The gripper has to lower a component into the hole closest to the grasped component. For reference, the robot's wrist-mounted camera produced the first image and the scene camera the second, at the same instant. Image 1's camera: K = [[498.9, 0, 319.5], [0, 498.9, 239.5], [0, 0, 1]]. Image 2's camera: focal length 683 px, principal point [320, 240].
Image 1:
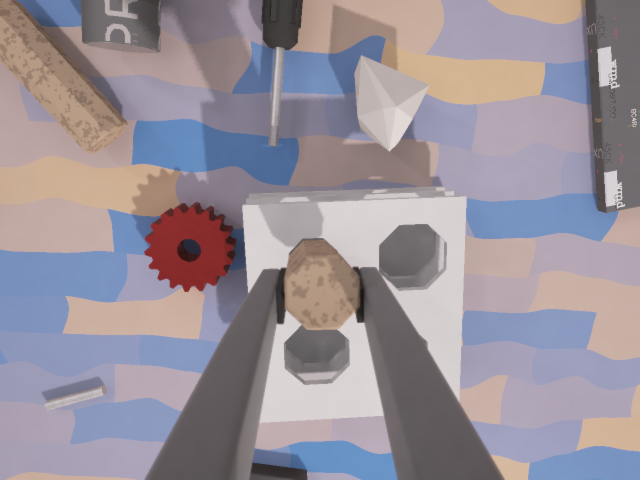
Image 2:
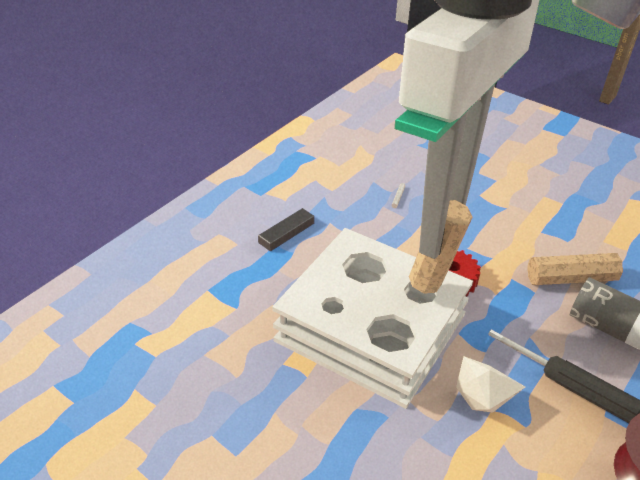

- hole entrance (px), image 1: [313, 262]
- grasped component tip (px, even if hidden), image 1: [314, 265]
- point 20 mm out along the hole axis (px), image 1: [315, 275]
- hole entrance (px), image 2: [420, 291]
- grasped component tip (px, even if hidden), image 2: [424, 281]
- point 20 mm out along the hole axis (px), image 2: [424, 271]
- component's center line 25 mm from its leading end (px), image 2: [434, 258]
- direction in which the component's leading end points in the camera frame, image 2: [-0.16, 0.68, 0.72]
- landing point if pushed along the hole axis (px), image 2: [422, 292]
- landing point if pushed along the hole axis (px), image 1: [313, 258]
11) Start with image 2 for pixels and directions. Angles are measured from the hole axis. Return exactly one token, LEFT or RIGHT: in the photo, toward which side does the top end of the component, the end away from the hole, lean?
RIGHT
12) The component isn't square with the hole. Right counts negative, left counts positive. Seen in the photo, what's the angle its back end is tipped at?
-9°
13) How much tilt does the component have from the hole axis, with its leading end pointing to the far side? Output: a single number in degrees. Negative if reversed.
3
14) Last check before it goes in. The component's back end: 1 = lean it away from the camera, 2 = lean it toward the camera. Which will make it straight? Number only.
1
